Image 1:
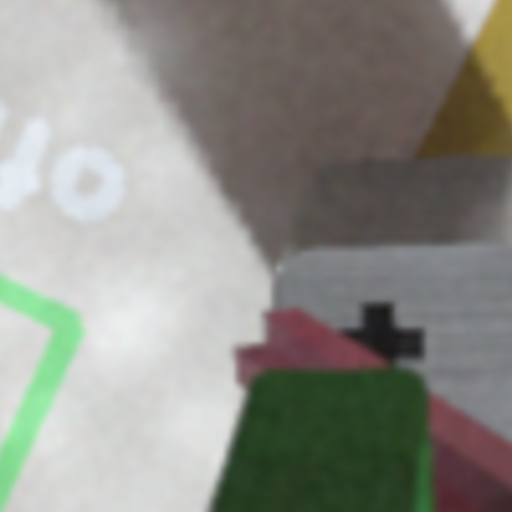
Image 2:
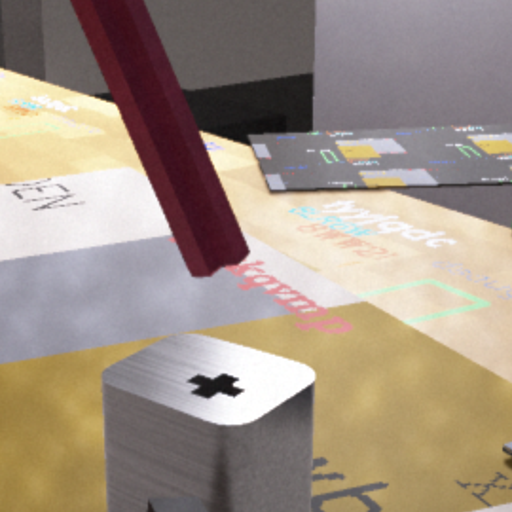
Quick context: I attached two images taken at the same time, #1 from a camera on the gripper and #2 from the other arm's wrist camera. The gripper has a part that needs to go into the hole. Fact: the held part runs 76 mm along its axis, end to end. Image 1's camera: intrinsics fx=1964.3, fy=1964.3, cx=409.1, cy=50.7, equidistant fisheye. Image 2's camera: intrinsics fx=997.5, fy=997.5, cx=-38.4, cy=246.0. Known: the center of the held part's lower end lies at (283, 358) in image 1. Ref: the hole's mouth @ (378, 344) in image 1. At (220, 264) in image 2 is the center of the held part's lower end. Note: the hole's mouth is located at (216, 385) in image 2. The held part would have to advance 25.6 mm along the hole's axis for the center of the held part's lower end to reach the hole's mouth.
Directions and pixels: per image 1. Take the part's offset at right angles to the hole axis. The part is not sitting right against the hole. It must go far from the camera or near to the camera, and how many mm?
Far from the camera, by 7 mm.

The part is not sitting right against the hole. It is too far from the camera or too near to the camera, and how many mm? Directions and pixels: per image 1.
Too near to the camera, by 7 mm.

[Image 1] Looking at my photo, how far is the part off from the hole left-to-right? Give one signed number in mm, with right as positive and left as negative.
-9 mm

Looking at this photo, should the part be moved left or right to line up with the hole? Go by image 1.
It should be moved right.

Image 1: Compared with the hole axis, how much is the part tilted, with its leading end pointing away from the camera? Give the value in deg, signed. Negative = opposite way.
16

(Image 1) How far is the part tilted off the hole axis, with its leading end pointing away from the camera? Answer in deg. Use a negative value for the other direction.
16

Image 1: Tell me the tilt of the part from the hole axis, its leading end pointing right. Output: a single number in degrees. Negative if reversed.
-15

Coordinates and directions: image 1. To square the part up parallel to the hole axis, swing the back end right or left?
Left
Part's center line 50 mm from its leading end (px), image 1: (435, 476)
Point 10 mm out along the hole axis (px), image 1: (373, 380)
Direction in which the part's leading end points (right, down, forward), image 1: [-0.27, -0.01, 0.96]
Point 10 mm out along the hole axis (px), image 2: (215, 330)
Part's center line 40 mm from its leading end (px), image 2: (112, 16)
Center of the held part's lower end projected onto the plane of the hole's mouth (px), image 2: (220, 417)
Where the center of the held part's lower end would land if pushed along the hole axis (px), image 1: (308, 268)
